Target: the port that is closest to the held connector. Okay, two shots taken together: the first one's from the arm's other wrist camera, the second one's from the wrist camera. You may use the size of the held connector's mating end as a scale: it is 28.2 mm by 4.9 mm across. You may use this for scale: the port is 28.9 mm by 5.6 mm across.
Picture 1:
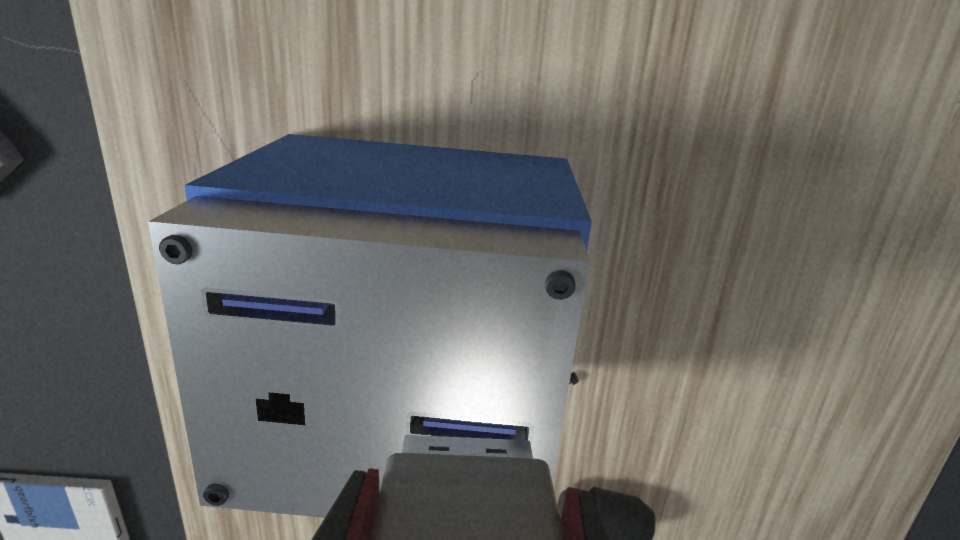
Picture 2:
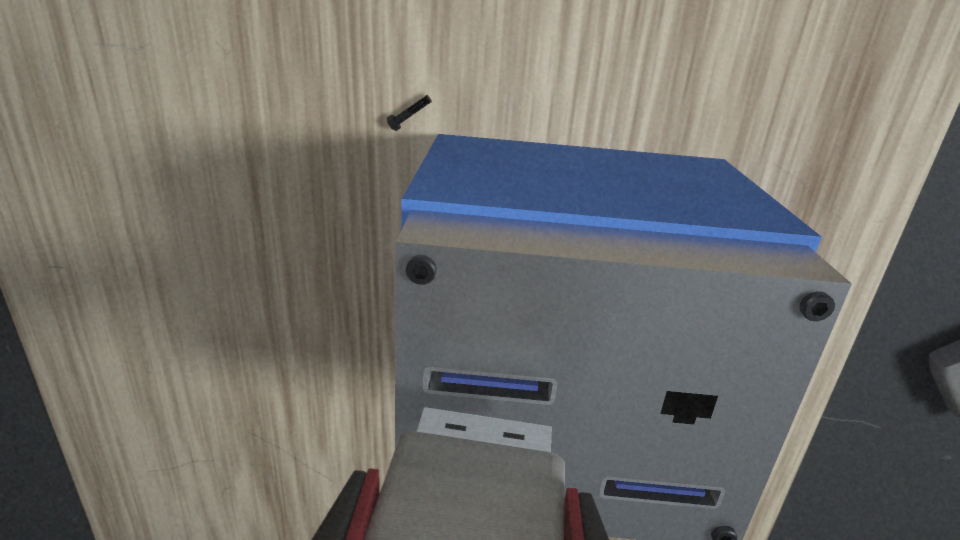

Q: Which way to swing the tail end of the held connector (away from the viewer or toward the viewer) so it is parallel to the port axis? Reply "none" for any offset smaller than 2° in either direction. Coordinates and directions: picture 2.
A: Toward

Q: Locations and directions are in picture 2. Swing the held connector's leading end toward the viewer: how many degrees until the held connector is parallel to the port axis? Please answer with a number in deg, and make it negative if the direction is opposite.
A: -5

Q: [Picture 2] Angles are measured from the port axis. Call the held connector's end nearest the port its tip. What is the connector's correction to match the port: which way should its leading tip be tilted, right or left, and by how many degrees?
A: Left, 5 degrees

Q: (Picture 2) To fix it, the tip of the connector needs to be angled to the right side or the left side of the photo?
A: It needs to be angled to the left side.

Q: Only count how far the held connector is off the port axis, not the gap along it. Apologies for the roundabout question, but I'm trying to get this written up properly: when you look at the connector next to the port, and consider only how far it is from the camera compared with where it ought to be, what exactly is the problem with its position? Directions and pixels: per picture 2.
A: It's too far from the camera

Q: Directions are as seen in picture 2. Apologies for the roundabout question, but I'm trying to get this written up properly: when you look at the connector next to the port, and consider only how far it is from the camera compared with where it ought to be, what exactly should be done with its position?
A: Move it closer to the camera
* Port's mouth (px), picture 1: (469, 430)
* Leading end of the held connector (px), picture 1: (467, 446)
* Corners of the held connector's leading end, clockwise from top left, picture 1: (404, 434), (530, 439), (527, 457), (403, 452)
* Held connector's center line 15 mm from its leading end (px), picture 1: (467, 493)
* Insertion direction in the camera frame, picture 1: [0.05, -0.41, 0.91]
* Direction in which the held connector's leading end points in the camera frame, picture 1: [-0.03, -0.34, 0.94]
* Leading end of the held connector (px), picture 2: (486, 423)
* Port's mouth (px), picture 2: (489, 386)
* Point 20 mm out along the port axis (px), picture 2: (485, 448)
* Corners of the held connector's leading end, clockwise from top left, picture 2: (424, 406), (552, 425), (549, 441), (423, 422)
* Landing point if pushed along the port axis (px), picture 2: (488, 396)
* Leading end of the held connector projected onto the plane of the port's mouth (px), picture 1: (469, 419)
